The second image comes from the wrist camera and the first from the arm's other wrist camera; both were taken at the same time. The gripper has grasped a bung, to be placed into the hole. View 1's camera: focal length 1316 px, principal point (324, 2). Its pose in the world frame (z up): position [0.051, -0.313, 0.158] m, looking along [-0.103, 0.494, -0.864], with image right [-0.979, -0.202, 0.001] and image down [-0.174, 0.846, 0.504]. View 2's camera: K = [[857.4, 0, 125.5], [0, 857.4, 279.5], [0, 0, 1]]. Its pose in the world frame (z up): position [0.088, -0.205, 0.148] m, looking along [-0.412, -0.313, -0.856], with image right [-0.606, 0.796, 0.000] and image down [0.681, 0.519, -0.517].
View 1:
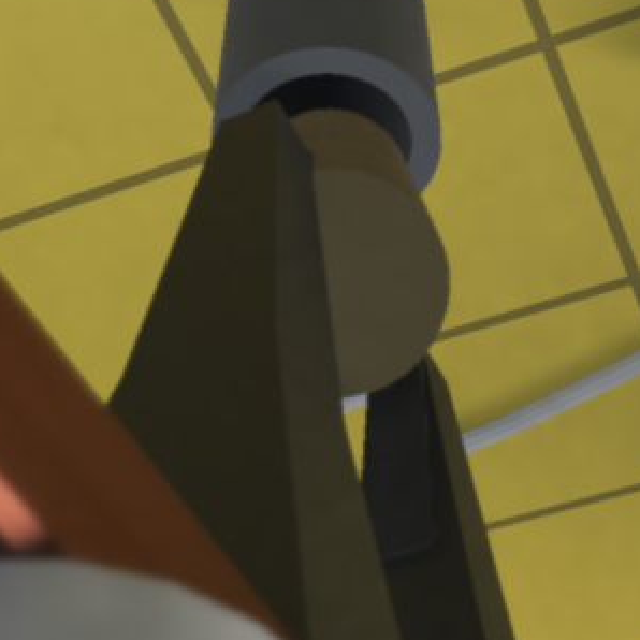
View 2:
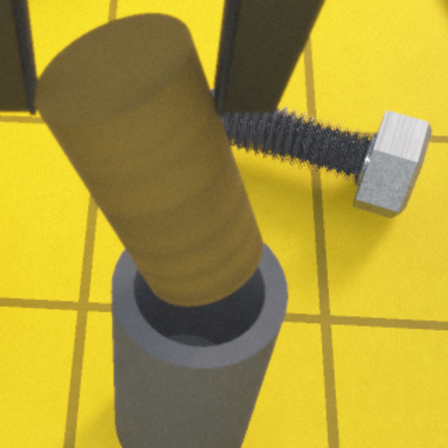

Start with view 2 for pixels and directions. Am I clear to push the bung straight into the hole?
Not yet. Swing the bung's rear end 24 degrees right and 7 degrees towards the camera, pivoting on its tip. Then slide it straight in.
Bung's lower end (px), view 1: (329, 187)
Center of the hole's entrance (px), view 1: (326, 145)
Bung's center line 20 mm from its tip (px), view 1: (331, 244)
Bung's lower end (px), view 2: (203, 257)
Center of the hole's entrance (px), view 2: (199, 288)
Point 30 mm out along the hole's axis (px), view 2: (220, 143)
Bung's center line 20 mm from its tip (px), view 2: (148, 143)
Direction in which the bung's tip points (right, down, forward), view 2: [0.37, 0.63, 0.68]
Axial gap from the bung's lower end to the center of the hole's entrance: 7.2 mm
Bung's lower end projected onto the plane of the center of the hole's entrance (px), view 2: (199, 285)
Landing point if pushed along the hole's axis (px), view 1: (329, 144)
